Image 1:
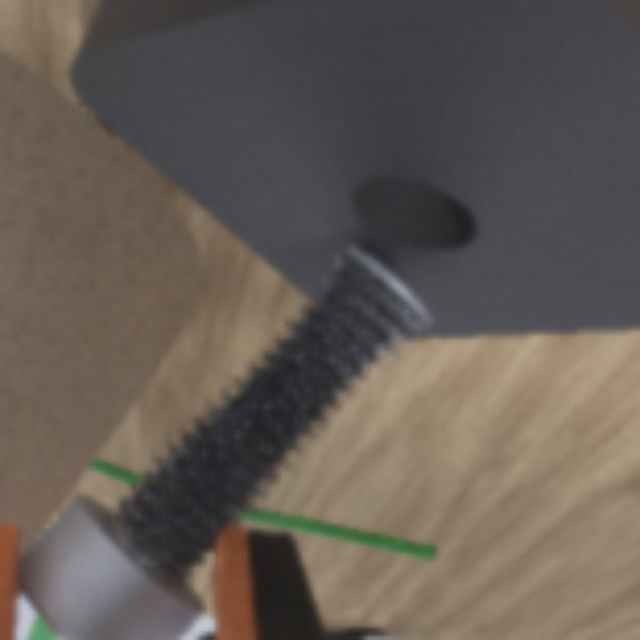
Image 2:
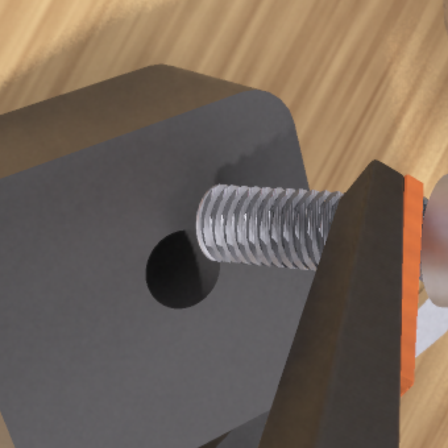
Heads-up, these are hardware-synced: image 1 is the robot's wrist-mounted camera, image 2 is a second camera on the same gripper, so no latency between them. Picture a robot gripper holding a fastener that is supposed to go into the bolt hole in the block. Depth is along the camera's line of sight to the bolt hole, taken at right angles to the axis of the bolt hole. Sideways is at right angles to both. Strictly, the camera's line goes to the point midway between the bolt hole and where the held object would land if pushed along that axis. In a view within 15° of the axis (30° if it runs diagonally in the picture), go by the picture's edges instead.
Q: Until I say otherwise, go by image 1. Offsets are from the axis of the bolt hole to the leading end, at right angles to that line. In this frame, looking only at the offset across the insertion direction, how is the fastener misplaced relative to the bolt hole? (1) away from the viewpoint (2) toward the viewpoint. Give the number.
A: 1
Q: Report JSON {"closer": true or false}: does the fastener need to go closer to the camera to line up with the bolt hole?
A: {"closer": true}
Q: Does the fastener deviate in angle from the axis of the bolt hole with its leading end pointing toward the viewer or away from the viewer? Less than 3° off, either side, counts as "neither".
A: Toward
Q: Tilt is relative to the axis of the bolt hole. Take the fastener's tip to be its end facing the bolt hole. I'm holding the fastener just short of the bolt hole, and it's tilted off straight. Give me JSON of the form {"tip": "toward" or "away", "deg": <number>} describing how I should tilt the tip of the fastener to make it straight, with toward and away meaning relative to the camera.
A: {"tip": "away", "deg": 20}
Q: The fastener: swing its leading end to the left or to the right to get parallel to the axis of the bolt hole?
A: Left
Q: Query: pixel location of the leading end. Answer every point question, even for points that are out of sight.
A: (392, 280)
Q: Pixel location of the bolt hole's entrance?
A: (414, 215)
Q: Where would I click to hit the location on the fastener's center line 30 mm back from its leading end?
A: (95, 604)
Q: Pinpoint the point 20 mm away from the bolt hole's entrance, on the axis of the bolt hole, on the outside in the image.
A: (305, 501)
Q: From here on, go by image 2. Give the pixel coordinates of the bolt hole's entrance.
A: (183, 269)
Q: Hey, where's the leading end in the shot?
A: (216, 222)
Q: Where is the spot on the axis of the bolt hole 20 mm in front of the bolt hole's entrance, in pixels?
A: (286, 326)
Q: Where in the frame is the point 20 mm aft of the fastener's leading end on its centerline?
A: (398, 236)
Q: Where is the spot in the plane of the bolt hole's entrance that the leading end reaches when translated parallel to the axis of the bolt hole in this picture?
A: (207, 218)
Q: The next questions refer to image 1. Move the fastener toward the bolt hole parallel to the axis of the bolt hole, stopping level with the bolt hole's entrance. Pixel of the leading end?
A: (401, 254)
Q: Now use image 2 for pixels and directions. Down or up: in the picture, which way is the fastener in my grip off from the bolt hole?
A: up
